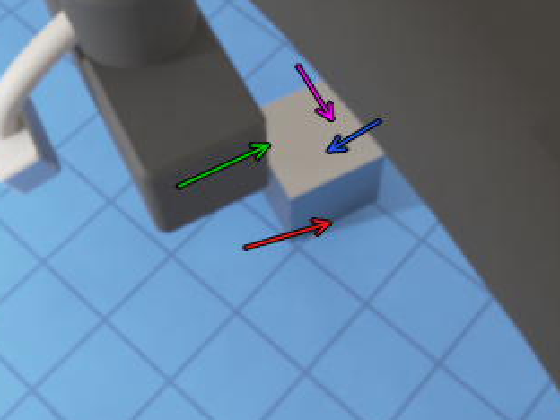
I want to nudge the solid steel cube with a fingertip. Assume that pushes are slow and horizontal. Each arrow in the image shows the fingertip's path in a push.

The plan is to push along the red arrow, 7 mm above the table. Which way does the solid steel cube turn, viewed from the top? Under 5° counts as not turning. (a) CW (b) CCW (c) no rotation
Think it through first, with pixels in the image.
The push goes from (245, 247) to (328, 223).
In the image, it goes mostly right.
The center of mass is at (311, 160). Projected to the push's height, it's at (311, 177).
The push's line passes below the center of mass.
Pushing right, below the center of mass, turns it counterclockwise.
Answer: b
